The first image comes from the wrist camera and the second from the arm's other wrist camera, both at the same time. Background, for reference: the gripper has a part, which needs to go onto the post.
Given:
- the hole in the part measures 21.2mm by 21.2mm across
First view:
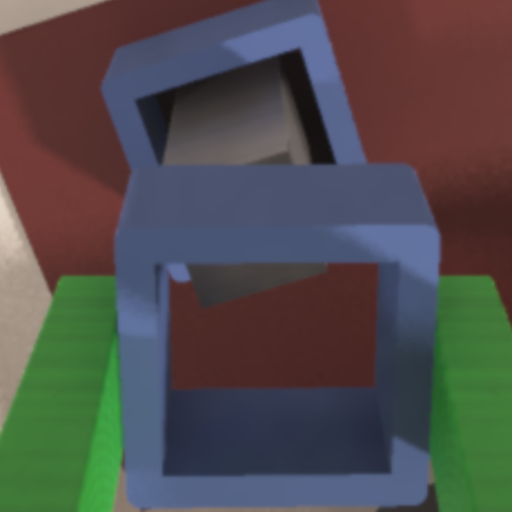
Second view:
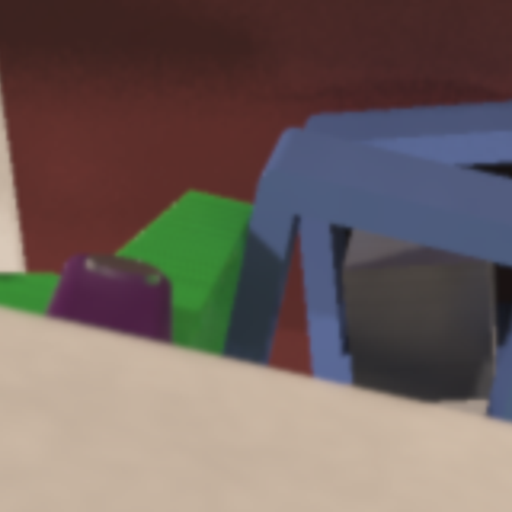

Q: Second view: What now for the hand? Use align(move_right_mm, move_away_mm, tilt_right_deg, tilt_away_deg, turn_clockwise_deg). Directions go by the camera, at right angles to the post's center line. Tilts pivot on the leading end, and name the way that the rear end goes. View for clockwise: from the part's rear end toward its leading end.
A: align(2.5, 4.9, 0, 0, -18)
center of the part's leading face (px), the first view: (273, 295)
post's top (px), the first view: (243, 231)
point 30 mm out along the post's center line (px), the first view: (243, 358)
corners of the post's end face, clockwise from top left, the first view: (157, 190), (287, 150), (327, 271), (201, 309)
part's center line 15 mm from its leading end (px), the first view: (276, 360)
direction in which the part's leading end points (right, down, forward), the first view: [-0.02, -0.38, 0.93]
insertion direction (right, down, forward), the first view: [-0.02, -0.38, 0.93]
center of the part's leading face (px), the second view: (398, 302)
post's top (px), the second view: (419, 335)
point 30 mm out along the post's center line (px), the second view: (408, 445)
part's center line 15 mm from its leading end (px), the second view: (390, 351)
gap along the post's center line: 0.0061 m
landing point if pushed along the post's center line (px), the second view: (400, 283)
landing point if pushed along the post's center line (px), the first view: (272, 272)
